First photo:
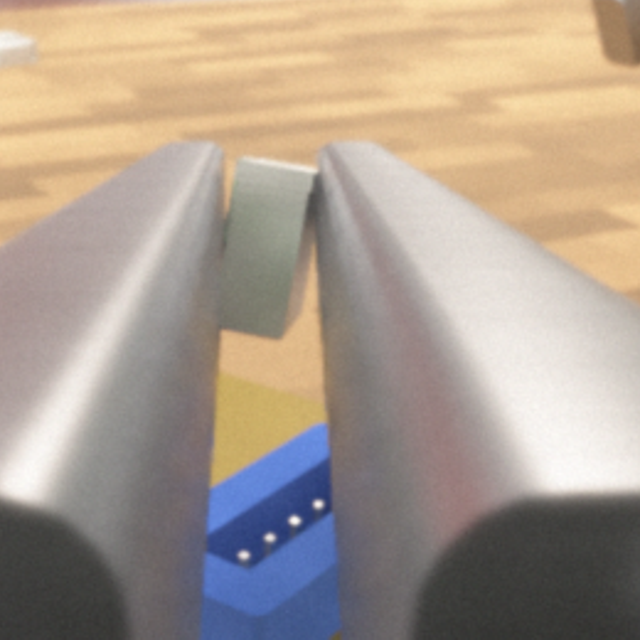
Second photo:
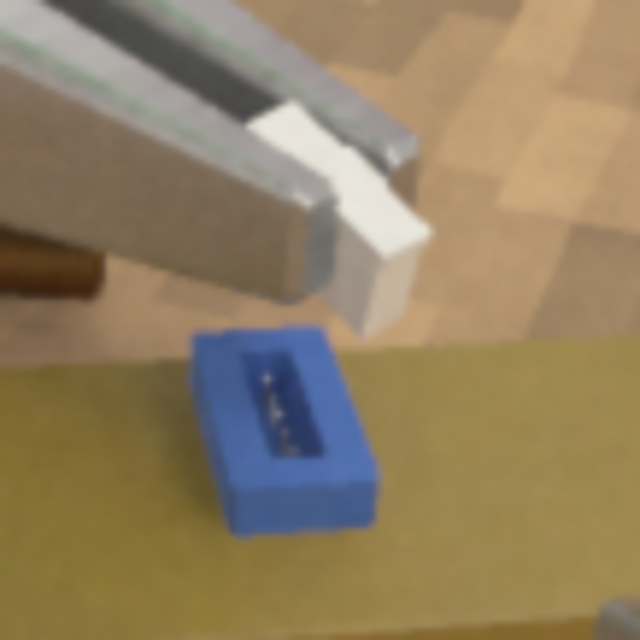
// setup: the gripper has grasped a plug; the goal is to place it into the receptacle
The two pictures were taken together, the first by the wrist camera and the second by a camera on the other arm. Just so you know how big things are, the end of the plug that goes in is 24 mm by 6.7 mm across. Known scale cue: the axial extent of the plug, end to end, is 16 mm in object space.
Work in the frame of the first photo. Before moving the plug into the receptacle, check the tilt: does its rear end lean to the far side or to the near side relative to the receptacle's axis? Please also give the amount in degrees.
14 degrees to the far side
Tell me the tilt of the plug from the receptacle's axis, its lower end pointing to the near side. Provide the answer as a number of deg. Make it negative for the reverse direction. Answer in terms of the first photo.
14
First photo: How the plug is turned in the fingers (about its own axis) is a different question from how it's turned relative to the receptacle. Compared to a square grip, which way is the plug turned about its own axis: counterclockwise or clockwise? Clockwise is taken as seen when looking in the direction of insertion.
clockwise
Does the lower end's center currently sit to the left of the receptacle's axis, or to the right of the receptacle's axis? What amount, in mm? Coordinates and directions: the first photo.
3.6 mm left
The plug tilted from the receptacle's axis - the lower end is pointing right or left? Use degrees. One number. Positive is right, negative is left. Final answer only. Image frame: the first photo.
-10
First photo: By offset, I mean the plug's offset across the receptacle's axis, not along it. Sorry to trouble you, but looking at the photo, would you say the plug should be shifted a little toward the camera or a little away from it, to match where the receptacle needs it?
toward
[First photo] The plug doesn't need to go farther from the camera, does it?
No, it doesn't.
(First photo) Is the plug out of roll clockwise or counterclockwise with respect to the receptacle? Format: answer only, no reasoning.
counterclockwise
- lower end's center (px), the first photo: [259, 321]
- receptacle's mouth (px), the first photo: [294, 507]
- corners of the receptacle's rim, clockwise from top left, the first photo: [189, 546], [333, 453], [389, 471], [249, 570]
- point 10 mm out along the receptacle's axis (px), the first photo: [295, 415]
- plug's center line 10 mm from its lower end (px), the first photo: [277, 223]
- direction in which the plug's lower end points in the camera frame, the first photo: [-0.18, 0.98, -0.07]
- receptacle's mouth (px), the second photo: [280, 402]
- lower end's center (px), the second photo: [319, 268]
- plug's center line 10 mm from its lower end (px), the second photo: [330, 211]
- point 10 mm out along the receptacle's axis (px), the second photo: [286, 337]
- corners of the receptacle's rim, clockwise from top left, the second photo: [237, 352], [290, 349], [327, 456], [270, 459]
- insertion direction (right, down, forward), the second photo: [-0.04, 0.80, 0.60]
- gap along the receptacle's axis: 19.3 mm
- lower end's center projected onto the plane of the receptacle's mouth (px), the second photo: [307, 396]
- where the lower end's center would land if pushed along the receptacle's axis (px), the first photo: [259, 499]
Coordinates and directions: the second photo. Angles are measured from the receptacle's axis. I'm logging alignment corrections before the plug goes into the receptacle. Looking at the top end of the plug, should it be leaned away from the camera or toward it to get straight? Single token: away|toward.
away
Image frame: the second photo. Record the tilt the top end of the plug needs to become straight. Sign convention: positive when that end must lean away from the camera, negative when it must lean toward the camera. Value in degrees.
17°
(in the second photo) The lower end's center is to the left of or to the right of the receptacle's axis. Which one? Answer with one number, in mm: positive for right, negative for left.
3.4
